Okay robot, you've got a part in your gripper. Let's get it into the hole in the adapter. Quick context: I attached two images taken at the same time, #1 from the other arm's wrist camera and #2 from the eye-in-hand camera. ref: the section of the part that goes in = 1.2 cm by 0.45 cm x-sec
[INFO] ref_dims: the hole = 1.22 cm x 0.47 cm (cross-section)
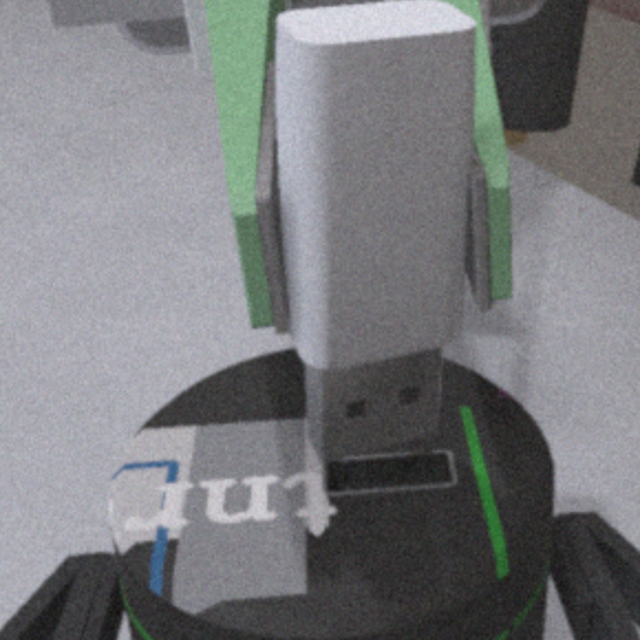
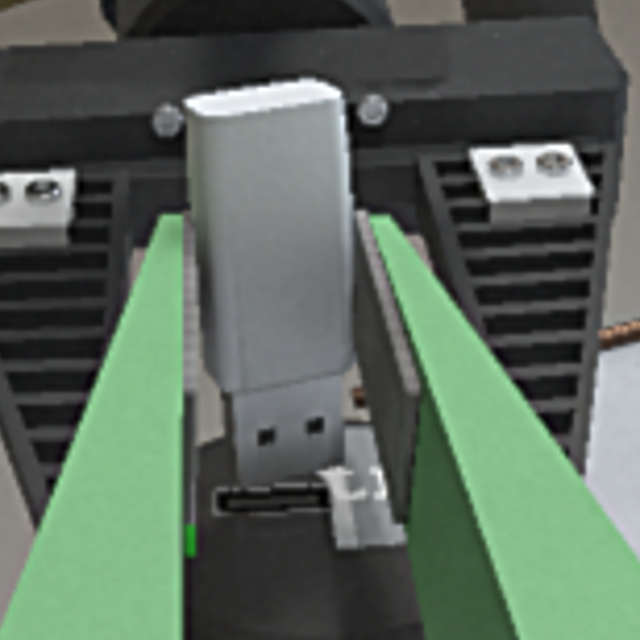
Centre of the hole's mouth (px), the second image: (273, 500)

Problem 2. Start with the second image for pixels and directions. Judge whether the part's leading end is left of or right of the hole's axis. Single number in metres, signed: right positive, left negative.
0.0014

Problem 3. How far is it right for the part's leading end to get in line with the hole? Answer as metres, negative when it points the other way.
-0.0014
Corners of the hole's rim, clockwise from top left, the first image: (325, 461), (447, 452), (454, 483), (326, 493)
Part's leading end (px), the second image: (286, 469)

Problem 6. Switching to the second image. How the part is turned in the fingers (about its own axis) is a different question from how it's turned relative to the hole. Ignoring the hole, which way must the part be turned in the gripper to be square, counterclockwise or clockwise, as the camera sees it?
It must be turned clockwise in the gripper.

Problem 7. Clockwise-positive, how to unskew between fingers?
+16.9°

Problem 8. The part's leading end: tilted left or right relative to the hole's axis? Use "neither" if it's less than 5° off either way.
neither

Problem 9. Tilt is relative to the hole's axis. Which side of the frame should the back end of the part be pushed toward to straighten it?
Right
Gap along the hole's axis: 0.0042 m
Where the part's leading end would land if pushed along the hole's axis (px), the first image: (374, 469)
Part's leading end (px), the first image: (373, 435)

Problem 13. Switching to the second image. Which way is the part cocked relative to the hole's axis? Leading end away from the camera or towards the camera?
Towards

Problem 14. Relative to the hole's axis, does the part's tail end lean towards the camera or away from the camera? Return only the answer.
Away
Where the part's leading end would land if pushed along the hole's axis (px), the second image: (286, 502)

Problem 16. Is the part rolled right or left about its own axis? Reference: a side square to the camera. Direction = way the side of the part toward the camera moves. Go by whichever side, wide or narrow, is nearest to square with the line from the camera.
Right
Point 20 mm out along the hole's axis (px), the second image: (269, 337)
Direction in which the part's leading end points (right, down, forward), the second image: [0.09, 0.97, 0.22]
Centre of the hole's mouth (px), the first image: (389, 472)

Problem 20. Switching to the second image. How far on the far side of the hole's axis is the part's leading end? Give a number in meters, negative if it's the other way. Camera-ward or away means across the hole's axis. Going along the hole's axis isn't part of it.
-0.0005
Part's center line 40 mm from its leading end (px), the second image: (263, 107)
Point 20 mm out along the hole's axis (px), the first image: (385, 294)
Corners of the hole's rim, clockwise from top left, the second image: (216, 491), (328, 485), (332, 508), (217, 514)
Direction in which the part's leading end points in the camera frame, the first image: [-0.04, 0.87, 0.49]

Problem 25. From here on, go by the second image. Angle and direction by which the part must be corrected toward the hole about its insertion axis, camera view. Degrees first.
17.2° clockwise
